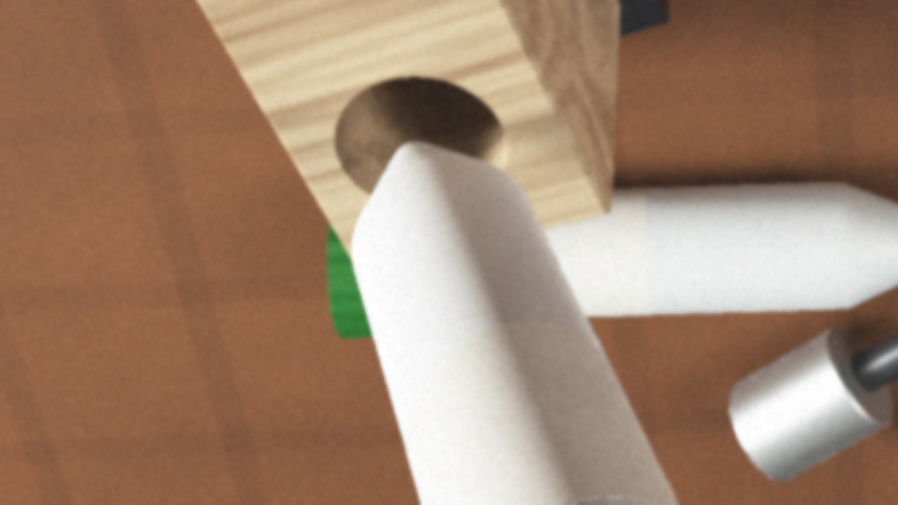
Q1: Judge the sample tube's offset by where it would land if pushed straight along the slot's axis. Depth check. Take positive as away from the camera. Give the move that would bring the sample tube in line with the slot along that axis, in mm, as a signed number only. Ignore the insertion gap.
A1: +2.3

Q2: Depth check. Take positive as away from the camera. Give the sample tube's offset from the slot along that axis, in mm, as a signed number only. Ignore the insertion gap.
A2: -2.3

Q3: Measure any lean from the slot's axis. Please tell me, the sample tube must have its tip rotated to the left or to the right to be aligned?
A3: To the right.

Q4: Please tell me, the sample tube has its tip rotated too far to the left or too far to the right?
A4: Too far to the left.

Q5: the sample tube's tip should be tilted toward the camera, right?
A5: yes

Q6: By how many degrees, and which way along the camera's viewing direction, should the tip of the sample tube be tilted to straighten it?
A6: 14.2° toward the camera
